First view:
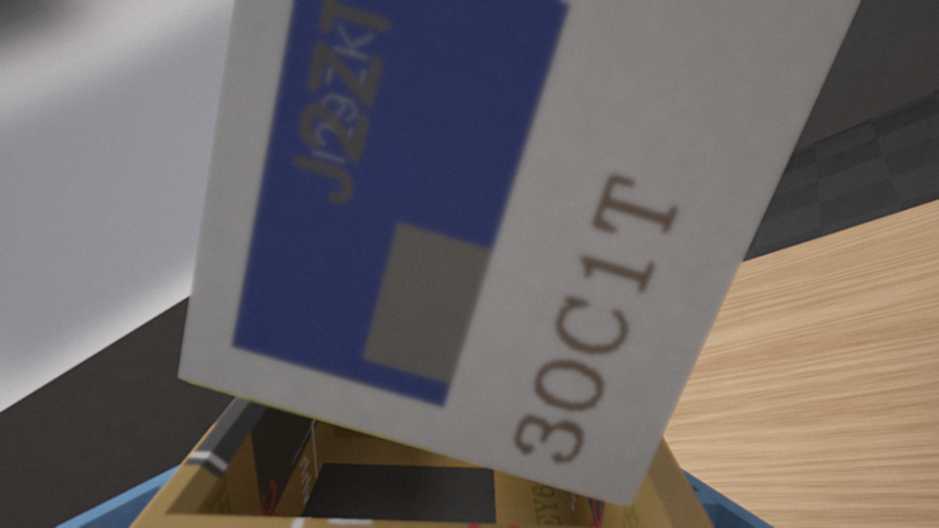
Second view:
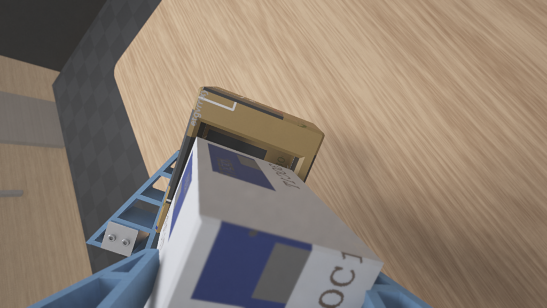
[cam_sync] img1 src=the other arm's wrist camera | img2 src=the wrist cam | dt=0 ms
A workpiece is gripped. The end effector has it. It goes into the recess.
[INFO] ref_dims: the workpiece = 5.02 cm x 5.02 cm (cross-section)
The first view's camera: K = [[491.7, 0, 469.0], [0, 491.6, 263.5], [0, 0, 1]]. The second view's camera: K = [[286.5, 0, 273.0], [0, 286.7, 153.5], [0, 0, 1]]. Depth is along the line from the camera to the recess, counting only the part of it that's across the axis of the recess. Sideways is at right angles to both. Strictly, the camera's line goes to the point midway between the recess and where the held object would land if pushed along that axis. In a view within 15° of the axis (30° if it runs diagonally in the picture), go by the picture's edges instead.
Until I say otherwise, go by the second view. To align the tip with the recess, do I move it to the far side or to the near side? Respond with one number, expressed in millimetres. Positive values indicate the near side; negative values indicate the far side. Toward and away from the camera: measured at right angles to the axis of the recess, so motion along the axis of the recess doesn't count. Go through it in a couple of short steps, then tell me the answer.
The second view: tip at (228, 199), recess at (233, 187)
The first view: tip at (433, 351), recess at (437, 383)
Let g be the gap along the axis, d the offset away from the second view's camera, and s the offset to the right in the second view
s ≈ -0.3 mm
In the second view it looks 6.4 mm out along the axis: 0.37 g + 0.93 d = 6.4
In the first view it looks 4.9 mm out along the axis: 0.85 g - 0.53 d - 0.06 s = 4.9
Solving: g = 8.0 mm, d = 3.7 mm
=> 3.7
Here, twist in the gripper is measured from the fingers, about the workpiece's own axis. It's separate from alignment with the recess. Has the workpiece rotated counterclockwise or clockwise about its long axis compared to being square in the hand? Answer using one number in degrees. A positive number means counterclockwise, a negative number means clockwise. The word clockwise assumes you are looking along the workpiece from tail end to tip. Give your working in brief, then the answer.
Across its tip, its midline runs from (180, 185) to (270, 211)
Square in the fingers, that would run from (177, 202) to (274, 196)
So it's rolled about 21° clockwise
=> -21
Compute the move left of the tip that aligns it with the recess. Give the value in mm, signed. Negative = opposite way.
-0.3
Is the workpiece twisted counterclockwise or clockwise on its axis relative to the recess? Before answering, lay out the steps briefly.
Across its tip, its midline runs from (180, 185) to (270, 211)
Matched to the recess, that would run from (179, 187) to (271, 210)
So it's rolled about 3° clockwise
=> clockwise
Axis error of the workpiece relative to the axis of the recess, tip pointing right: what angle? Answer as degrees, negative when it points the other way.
-15
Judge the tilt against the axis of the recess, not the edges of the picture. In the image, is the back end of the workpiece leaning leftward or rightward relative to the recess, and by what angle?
Rightward, 15°
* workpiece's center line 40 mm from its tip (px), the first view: (510, 91)
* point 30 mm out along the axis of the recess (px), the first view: (438, 208)
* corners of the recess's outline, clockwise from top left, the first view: (325, 313), (568, 320), (650, 515), (190, 501)
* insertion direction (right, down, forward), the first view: [-0.02, 0.95, 0.31]
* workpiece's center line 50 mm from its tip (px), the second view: (243, 259)
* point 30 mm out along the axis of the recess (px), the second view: (223, 212)
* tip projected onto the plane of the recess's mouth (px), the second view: (230, 193)
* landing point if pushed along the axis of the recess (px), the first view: (433, 395)
